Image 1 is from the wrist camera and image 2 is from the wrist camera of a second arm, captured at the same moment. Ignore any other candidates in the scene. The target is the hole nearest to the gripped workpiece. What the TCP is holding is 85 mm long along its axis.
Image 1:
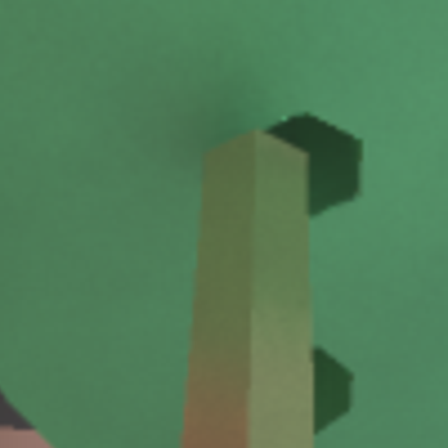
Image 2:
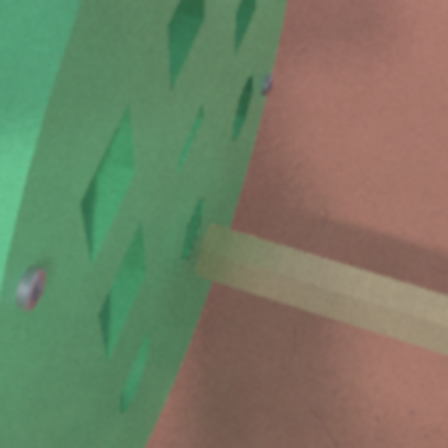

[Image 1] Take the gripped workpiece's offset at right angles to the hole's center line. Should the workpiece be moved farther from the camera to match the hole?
Yes

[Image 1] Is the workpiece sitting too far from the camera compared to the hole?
No

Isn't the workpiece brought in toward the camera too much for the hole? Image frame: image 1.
Yes

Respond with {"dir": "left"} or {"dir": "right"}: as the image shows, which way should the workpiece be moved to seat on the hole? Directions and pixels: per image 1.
{"dir": "right"}

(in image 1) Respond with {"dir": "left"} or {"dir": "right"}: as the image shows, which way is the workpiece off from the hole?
{"dir": "left"}
